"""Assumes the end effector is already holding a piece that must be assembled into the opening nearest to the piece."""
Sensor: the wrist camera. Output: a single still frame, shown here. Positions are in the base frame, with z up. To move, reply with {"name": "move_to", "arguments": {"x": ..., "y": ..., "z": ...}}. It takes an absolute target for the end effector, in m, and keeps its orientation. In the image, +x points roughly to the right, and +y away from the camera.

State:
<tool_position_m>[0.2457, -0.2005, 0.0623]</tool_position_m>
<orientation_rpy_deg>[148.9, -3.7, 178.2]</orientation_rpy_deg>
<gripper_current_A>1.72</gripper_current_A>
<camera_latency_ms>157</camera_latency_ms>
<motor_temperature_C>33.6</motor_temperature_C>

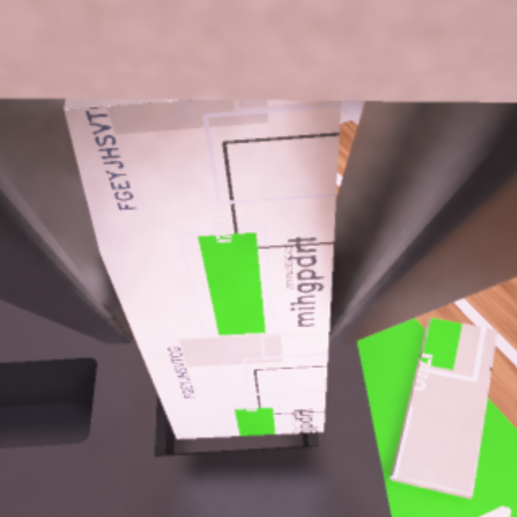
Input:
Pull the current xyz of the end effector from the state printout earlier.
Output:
[0.2457, -0.2005, 0.0623]
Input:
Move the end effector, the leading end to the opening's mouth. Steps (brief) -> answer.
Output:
Now at [0.2457, -0.2005, 0.0623]
Move by [-0.0034, 0.0048, -0.0114]
x: 0.2457 - 0.0034 = 0.2423
y: -0.2005 + 0.0048 = -0.1957
z: 0.0623 - 0.0114 = 0.0509
Answer: {"name": "move_to", "arguments": {"x": 0.2423, "y": -0.1957, "z": 0.0509}}
